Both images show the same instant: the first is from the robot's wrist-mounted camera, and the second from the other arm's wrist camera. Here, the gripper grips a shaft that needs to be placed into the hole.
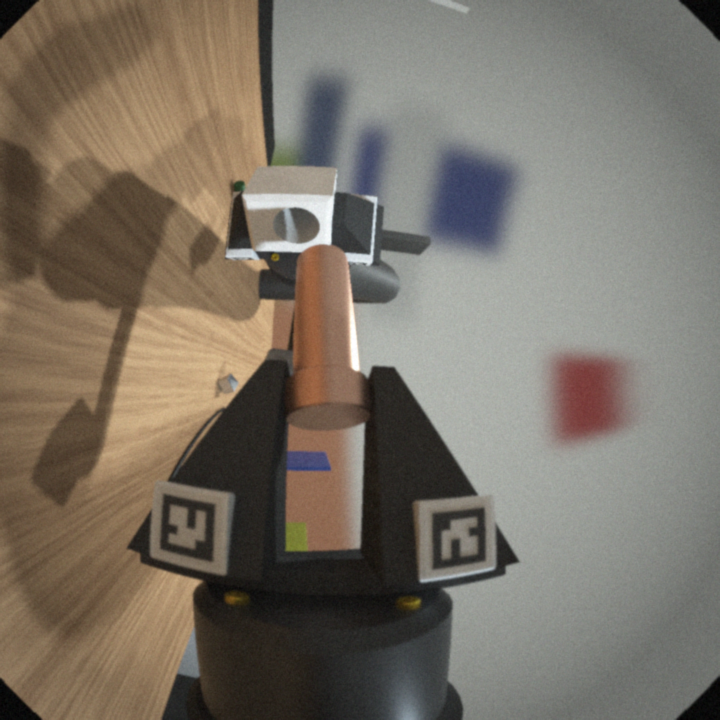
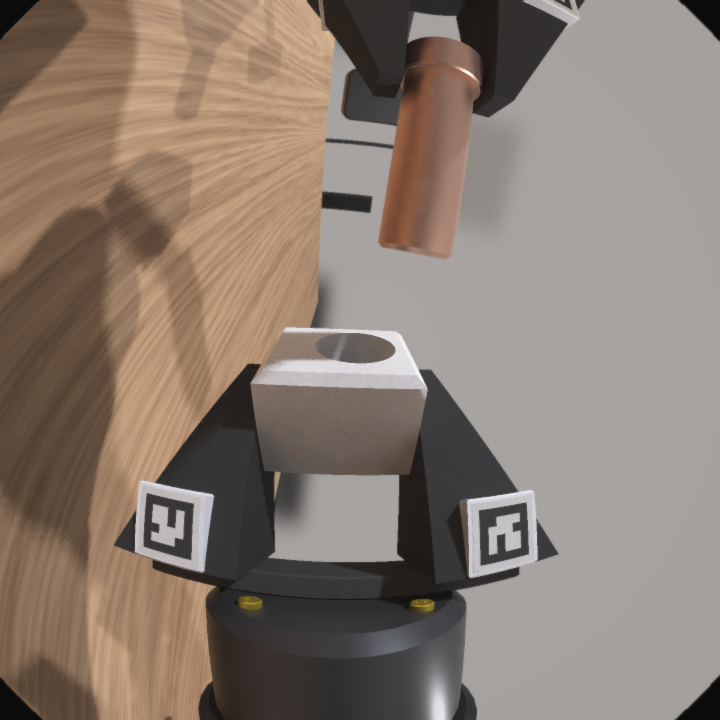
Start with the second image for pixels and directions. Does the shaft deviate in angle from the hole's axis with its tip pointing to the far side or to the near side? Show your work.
If it were straight, the shaft would be seen about 87° from end-on
It's seen about 91° from end-on
Its rear end leans 91 - 87 = 4° to the far side, so its tip points to the near side
=> near side

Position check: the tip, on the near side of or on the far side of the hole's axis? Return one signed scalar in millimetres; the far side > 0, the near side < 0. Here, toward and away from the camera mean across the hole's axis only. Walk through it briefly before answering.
The second image: tip at (413, 253), hole at (355, 346)
The first image: tip at (322, 261), hole at (296, 226)
Let g be the gap along the axis, d the offset away from the second image's camera, and s the offset to the right in the second image
s ≈ 12.9 mm
In the second image it looks 24.5 mm out along the axis: 0.93 g + 0.37 d - 0.03 s = 24.5
In the first image it looks 10.8 mm out along the axis: 0.63 g - 0.77 d - 0.06 s = 10.8
Solving: g = 24.7 mm, d = 5.2 mm
=> +5.2

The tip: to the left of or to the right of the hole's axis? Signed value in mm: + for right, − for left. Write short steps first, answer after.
Tip at (413, 253), hole at (355, 346)
Gap along the axis ≈ 24.7 mm
Pushed straight in, it lands at (404, 343)
Its miss has a component of 48.4 px right
Scale that way ≈ 3.74 px/mm
Offset = 48.4 / 3.74 = 12.9 mm
=> +12.9

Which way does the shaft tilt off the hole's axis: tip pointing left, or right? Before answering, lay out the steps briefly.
Tip at (413, 253)
50 mm back along its center line: (439, 85)
If it were straight, that would be at (424, 76)
The difference has a component of 16.5 px right
At about 3.8 px/mm, that's 16.5 / 3.8 = 4.3 mm
Its rear end leans asin(4.3 / 50) = 5° that way, so its tip points left
=> left
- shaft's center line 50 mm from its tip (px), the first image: (326, 385)
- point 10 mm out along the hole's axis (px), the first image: (292, 241)
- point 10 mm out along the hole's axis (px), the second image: (357, 308)
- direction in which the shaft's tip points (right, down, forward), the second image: [-0.15, 0.92, 0.35]
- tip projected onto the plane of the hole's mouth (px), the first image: (327, 221)

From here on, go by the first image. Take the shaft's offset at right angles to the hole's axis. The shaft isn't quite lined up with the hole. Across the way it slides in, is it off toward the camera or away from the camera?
toward
